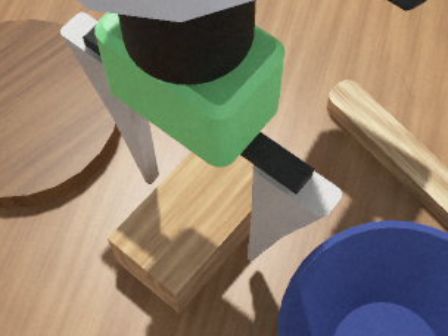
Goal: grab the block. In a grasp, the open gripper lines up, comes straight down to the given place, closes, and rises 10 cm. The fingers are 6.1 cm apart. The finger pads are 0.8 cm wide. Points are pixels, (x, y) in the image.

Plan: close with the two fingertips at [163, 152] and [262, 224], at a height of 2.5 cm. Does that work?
Yes.
